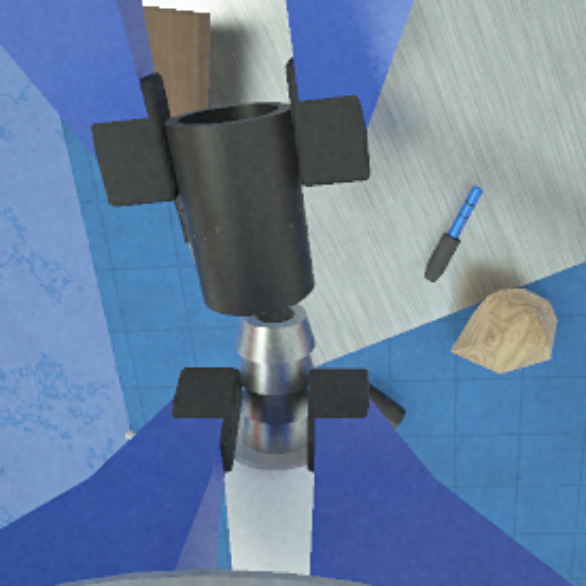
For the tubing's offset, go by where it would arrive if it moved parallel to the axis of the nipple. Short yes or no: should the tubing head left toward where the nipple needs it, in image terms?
No

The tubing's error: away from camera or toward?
Toward the camera.

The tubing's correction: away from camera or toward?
Away from the camera.

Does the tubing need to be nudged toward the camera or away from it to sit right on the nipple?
Away from it

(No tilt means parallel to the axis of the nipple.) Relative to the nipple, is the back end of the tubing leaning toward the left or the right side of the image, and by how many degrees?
Toward the left side, 7 degrees

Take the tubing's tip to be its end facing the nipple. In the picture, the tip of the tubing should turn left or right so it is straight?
left
